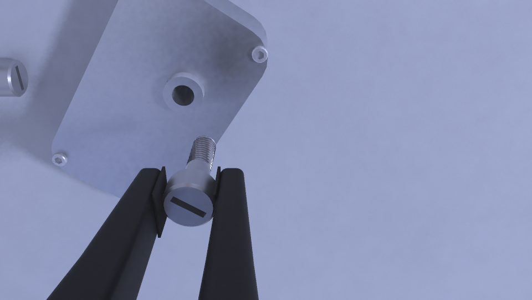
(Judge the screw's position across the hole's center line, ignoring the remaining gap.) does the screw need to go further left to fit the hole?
yes

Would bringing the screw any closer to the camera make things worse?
No
